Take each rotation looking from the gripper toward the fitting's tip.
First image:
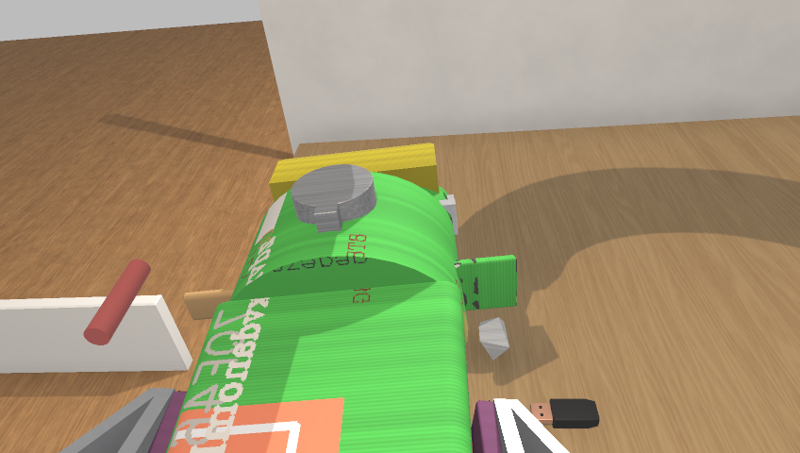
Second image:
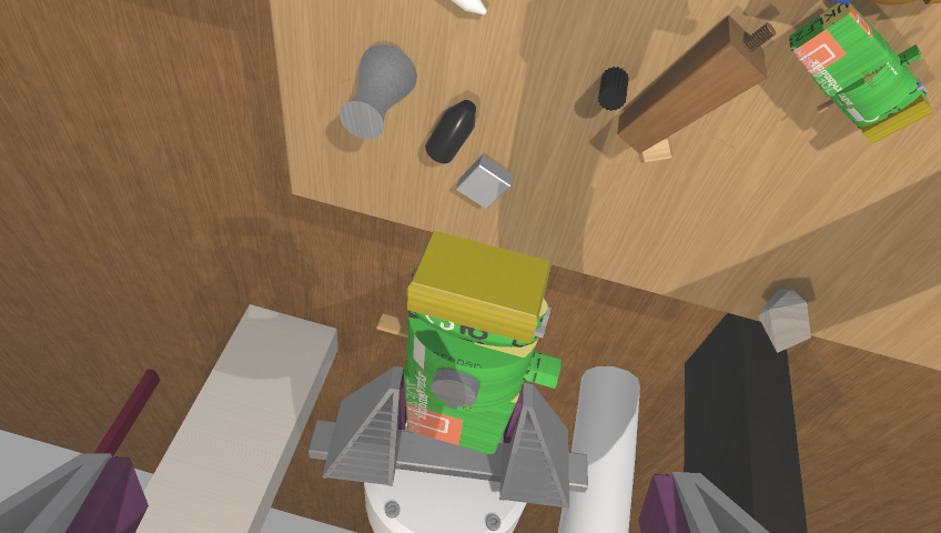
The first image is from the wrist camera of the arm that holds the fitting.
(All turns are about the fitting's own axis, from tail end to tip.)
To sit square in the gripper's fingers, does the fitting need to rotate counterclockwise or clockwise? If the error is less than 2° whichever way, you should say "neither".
Clockwise

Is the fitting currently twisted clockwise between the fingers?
No
